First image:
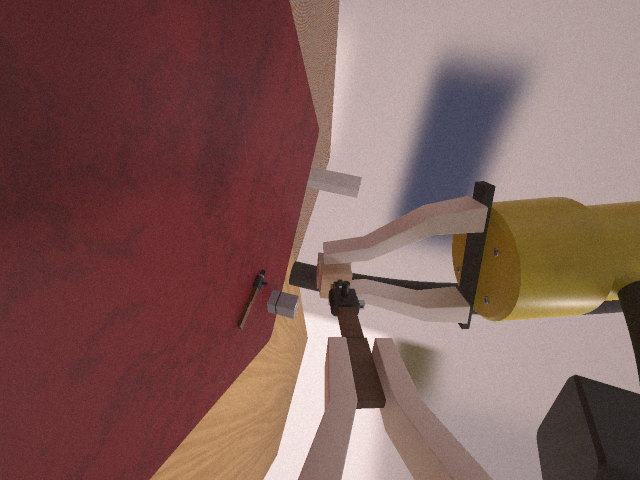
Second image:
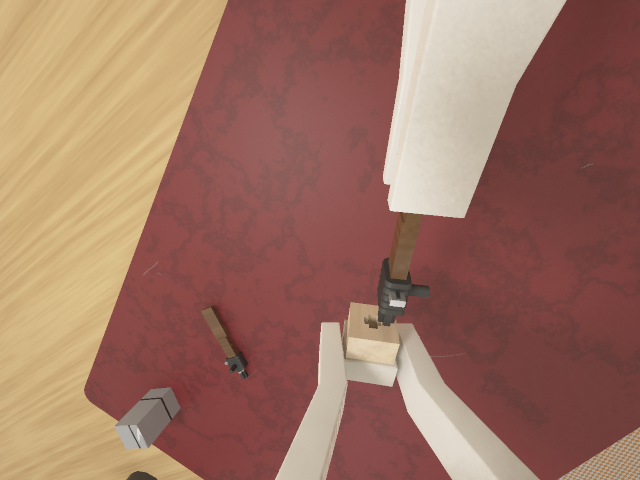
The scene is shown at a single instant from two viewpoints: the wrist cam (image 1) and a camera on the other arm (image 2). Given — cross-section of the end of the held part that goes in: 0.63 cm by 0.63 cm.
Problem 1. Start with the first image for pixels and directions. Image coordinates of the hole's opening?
[336, 286]
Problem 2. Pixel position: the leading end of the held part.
[339, 283]
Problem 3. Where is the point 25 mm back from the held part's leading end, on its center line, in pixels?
[346, 311]
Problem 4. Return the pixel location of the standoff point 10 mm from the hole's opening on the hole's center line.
[337, 296]
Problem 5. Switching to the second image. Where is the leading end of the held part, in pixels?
[385, 319]
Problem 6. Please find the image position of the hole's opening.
[373, 321]
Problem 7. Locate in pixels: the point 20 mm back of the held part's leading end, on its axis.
[394, 280]
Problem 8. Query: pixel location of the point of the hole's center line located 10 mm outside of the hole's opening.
[377, 302]
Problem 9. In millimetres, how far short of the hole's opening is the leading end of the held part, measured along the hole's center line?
2.9 mm
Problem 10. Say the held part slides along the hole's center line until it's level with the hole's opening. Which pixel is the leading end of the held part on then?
[384, 325]
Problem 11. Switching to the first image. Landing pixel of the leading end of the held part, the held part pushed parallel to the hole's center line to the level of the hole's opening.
[338, 280]
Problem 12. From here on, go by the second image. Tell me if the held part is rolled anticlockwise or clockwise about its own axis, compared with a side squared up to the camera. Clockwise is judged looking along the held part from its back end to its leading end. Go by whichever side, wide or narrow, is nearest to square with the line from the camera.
anticlockwise
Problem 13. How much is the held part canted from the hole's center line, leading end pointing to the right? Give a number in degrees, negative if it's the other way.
1
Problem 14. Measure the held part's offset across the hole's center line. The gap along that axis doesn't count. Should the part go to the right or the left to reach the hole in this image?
The left
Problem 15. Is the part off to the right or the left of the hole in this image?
The right
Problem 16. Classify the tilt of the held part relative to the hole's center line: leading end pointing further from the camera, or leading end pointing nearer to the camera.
further
